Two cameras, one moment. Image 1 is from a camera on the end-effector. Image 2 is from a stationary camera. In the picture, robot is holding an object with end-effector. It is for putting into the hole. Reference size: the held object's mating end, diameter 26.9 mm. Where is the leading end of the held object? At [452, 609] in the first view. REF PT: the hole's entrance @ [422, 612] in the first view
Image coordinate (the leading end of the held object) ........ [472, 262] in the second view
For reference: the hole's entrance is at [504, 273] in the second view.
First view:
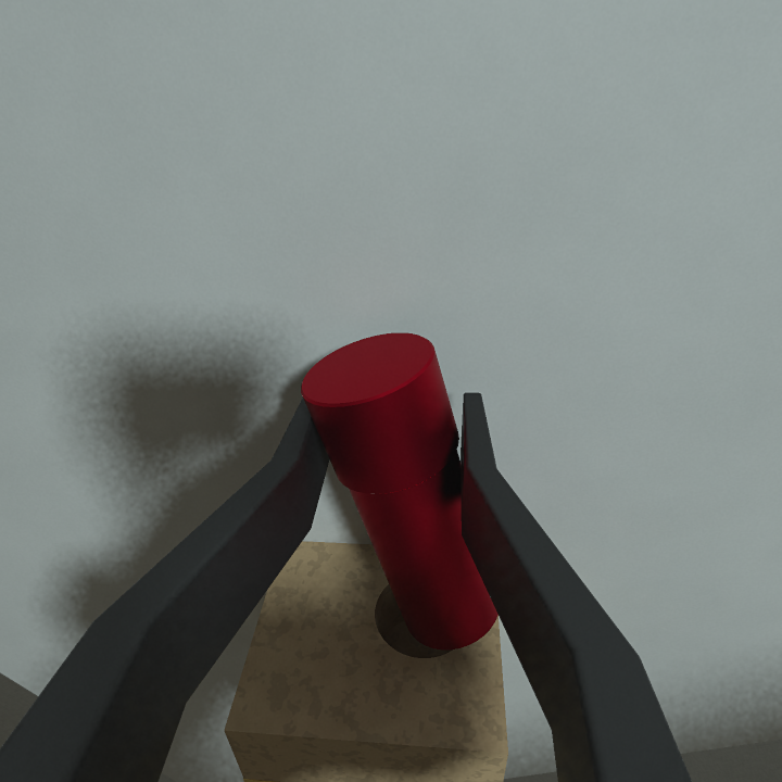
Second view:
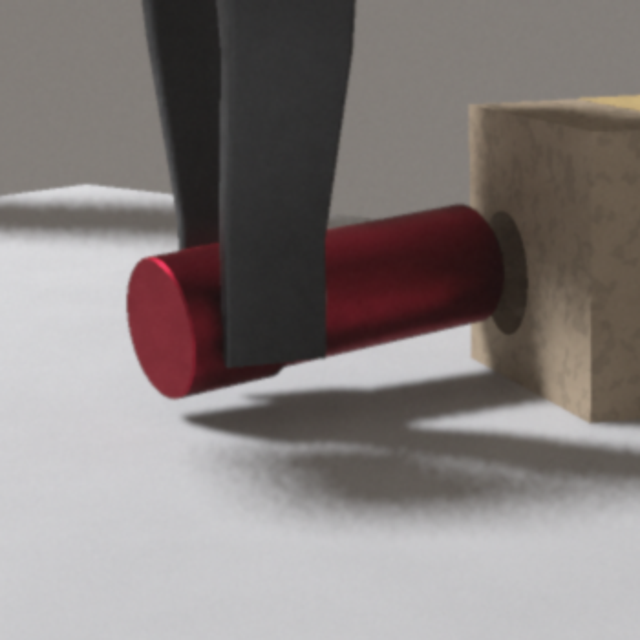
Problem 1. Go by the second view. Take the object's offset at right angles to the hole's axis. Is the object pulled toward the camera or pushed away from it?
pushed

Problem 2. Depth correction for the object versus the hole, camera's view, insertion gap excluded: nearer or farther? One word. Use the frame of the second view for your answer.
nearer

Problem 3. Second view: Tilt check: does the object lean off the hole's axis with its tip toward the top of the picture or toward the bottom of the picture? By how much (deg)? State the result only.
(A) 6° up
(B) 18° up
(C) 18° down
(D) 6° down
A

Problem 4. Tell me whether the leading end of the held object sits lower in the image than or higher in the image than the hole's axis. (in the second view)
Higher

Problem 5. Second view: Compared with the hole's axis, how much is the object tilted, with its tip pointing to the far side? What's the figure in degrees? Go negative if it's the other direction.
+14

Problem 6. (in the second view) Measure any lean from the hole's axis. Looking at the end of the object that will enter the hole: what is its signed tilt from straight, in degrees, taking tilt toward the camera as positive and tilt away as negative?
-14°

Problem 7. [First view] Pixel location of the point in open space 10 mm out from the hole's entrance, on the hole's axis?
[422, 590]

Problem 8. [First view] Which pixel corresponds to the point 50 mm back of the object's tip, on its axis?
[403, 470]

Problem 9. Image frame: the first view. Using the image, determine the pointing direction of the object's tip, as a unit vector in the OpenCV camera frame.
[0.28, 0.83, 0.47]

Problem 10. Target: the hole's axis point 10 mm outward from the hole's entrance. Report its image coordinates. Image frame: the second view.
[462, 276]

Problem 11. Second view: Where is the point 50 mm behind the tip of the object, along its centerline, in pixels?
[280, 303]

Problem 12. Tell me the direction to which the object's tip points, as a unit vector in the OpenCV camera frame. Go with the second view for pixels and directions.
[0.83, -0.22, 0.51]

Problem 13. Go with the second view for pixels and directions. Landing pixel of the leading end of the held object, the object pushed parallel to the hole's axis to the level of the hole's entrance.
[490, 261]

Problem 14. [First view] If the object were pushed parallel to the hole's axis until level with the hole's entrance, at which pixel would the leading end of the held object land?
[452, 618]

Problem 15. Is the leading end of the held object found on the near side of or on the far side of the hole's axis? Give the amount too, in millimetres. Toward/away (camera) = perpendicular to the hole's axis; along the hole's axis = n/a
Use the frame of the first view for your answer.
Near side, 1 mm

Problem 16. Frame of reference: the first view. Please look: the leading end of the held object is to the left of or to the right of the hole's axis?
Right

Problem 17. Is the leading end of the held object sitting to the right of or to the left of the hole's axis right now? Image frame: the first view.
Right

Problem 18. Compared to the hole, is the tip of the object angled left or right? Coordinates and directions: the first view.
Right.

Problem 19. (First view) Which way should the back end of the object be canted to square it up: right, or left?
It should be canted right.
